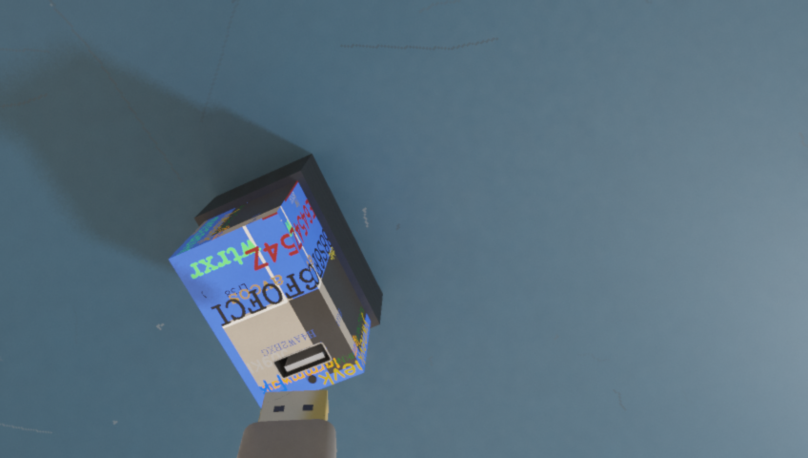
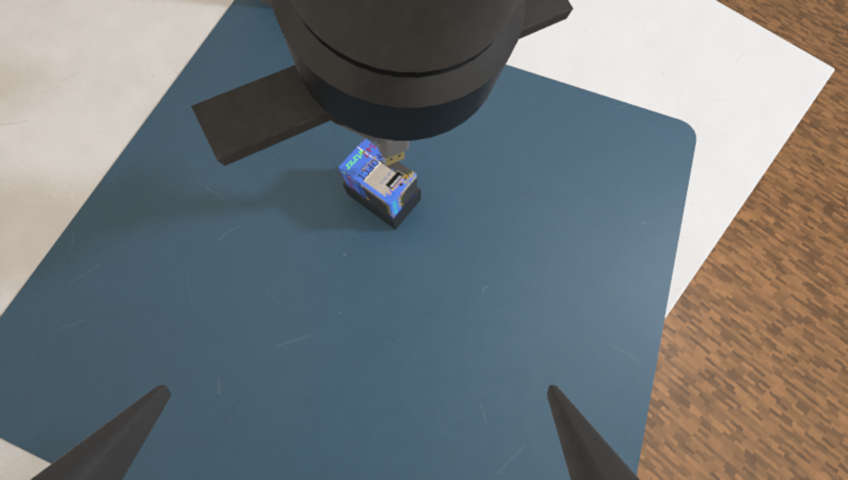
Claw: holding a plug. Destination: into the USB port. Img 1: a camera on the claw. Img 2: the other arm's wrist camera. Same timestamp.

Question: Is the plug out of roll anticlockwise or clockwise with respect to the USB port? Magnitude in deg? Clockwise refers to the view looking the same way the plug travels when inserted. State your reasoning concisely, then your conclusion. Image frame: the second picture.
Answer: Across its tip, its midline runs from (383, 163) to (402, 155)
Matched to the USB port, that would run from (386, 166) to (399, 152)
So it's rolled about 24° clockwise
Answer: clockwise, 24°
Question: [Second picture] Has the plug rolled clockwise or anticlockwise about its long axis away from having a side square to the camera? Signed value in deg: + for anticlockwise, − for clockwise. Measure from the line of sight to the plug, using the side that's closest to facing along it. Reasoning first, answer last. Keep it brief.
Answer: Across its tip, its midline runs from (383, 163) to (402, 155)
Square to the camera, that would run from (382, 159) to (403, 159)
So it's rolled about 27° anticlockwise
Answer: 27
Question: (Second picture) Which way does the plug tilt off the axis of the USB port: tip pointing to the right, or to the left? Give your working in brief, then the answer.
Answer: Tip at (393, 159)
10 mm back along its center line: (393, 149)
If it were straight, that would be at (392, 150)
The difference has a component of 1.5 px to the right
At about 1.84 px/mm, that's 1.5 / 1.84 = 0.8 mm
Its tail end leans asin(0.8 / 10) = 5° that way, so its tip points to the left
Answer: left
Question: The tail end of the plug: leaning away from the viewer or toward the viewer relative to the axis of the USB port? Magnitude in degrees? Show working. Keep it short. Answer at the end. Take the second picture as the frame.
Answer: Tip at (393, 159)
10 mm back along its center line: (393, 149)
If it were straight, that would be at (392, 150)
The difference has a component of 0.4 px away from the viewer
At about 1.62 px/mm, that's 0.4 / 1.62 = 0.2 mm
Its tail end leans asin(0.2 / 10) = 1° that way, so its tip points toward the viewer
Answer: away, 1°
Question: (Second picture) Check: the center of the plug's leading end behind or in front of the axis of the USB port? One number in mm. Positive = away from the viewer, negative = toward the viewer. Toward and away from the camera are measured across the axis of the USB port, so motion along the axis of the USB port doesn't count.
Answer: 3.6
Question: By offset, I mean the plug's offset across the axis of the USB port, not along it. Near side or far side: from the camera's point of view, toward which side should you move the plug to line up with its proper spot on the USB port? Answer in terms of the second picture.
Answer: Near side
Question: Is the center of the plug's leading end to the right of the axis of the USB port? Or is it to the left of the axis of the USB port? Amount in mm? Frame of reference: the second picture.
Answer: right, 1.2 mm
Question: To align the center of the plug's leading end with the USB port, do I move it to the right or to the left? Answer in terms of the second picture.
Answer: left
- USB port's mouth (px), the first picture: (302, 360)
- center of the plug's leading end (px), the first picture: (297, 399)
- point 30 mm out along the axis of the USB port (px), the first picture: (274, 452)
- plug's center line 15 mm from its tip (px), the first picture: (289, 452)
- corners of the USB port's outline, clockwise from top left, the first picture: (273, 361), (321, 342), (331, 359), (283, 378)
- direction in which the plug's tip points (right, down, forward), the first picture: [-0.07, -0.35, 0.94]
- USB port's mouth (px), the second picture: (394, 180)
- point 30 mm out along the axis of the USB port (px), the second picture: (390, 155)
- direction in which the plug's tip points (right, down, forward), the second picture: [-0.09, 0.33, 0.94]
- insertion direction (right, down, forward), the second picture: [-0.01, 0.30, 0.95]
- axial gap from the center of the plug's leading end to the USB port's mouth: 18.7 mm
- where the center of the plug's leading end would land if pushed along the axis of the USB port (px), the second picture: (395, 174)
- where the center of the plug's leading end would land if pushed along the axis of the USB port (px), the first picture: (311, 349)
